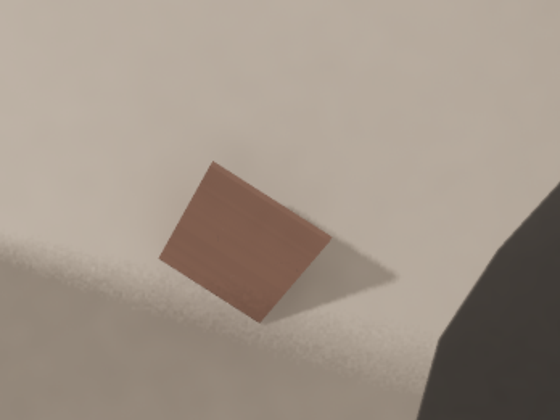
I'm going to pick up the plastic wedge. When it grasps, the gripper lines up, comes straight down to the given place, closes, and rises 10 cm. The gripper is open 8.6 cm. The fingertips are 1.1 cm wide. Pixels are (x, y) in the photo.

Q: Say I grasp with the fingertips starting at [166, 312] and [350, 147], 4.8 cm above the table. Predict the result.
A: The fingers miss it, and close on air.
